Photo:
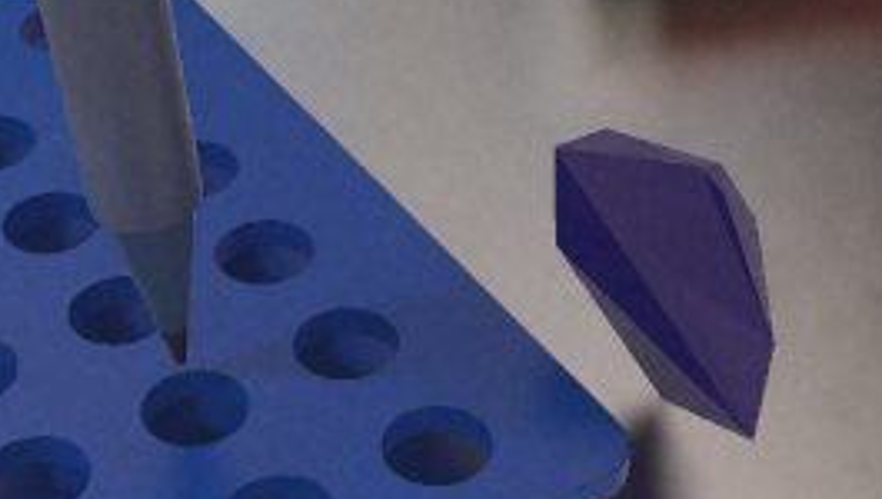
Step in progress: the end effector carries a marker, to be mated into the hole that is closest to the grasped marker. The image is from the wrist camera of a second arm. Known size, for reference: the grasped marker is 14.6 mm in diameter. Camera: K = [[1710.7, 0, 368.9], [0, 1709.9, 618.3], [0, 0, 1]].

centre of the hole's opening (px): (195, 407)
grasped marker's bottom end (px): (180, 361)
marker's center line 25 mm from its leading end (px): (150, 217)
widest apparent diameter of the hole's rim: 110 px
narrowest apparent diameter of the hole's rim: 76 px
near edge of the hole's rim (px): (201, 445)
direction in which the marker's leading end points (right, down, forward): [0.07, 0.61, 0.79]
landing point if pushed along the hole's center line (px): (183, 375)
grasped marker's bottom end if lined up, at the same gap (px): (192, 392)
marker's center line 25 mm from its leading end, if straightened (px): (157, 214)

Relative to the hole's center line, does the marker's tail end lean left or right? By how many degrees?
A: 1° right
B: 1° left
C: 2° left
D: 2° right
C

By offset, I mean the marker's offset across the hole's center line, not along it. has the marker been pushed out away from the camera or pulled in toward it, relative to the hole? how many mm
pushed out away from the camera, 6.7 mm

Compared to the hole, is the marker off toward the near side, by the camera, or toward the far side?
Toward the far side, 6.7 mm.
